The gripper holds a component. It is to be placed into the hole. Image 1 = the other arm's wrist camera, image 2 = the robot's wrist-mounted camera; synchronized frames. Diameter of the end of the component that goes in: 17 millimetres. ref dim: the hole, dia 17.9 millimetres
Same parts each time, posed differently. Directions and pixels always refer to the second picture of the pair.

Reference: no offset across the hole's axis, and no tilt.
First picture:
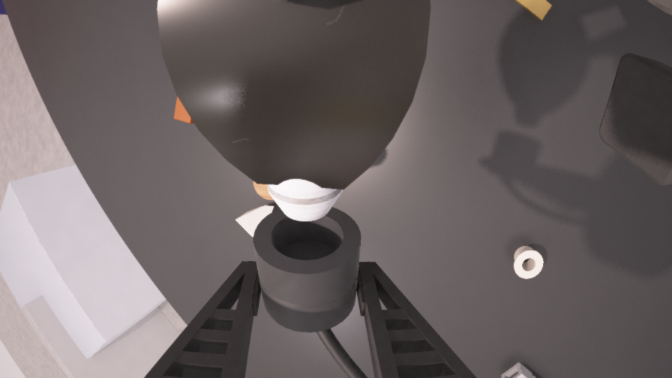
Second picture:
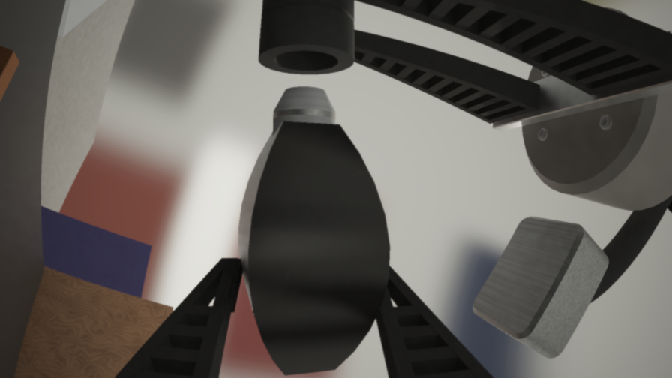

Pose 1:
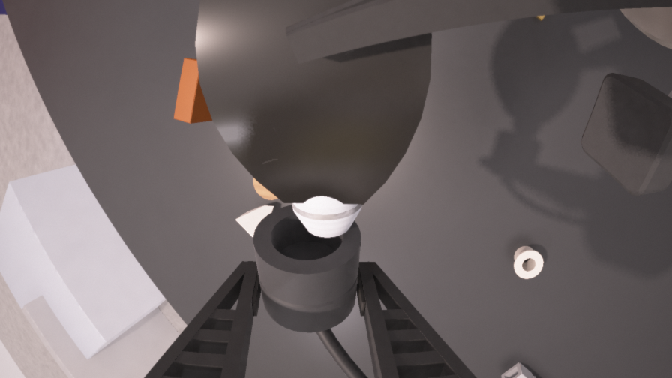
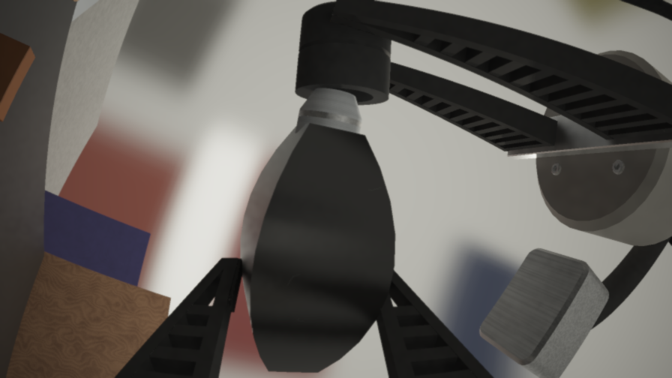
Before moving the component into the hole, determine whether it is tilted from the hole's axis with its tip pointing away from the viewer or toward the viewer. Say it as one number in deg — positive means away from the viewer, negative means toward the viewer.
-1.6

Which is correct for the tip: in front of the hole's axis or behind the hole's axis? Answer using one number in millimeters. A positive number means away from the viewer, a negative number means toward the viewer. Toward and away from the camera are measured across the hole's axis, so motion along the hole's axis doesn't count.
-5.8

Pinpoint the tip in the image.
(335, 93)

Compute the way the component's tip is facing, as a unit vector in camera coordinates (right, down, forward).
[0.18, -0.98, -0.06]

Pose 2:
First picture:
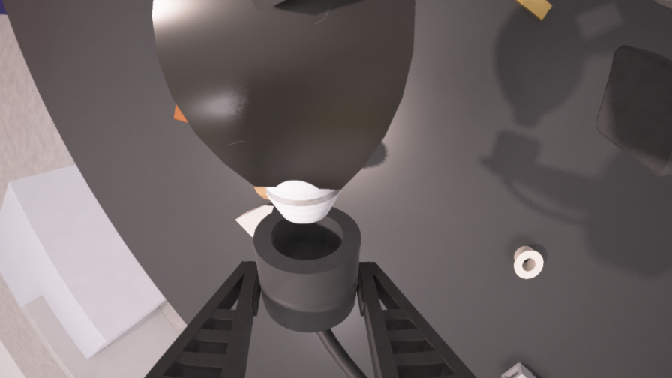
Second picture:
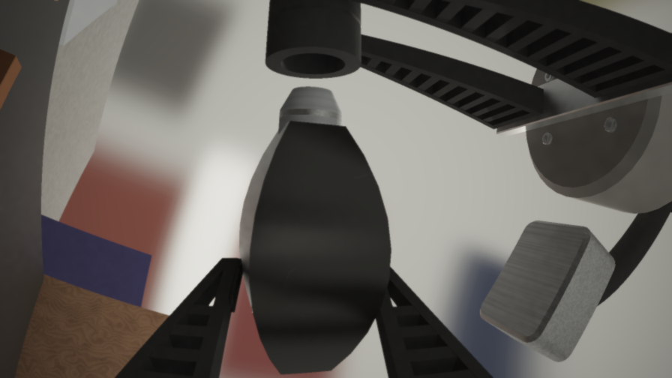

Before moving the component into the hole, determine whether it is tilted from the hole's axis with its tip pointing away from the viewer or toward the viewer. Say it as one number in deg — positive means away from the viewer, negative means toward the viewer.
-1.6

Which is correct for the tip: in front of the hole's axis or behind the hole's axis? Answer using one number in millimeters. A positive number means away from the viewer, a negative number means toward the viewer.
0.2

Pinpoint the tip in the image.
(312, 91)

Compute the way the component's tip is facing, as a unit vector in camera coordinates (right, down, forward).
[0.06, -1.00, -0.02]
